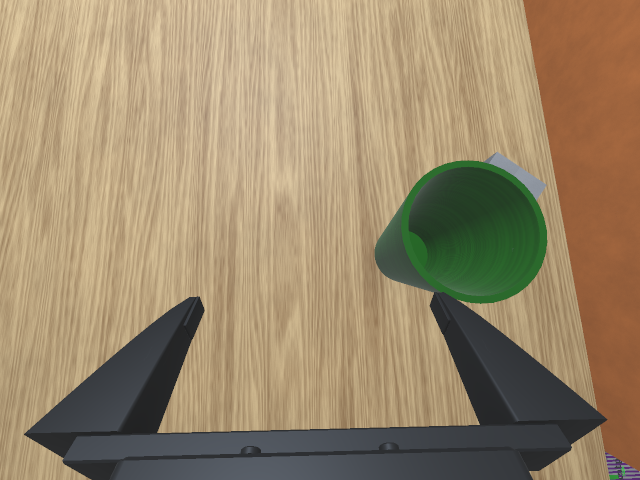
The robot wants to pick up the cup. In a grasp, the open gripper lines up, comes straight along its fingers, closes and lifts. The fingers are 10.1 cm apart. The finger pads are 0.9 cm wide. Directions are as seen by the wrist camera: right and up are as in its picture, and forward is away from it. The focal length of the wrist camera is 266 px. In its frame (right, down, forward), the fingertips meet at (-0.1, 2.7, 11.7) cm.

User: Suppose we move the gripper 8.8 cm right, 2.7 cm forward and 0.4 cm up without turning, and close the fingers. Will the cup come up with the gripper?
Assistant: No
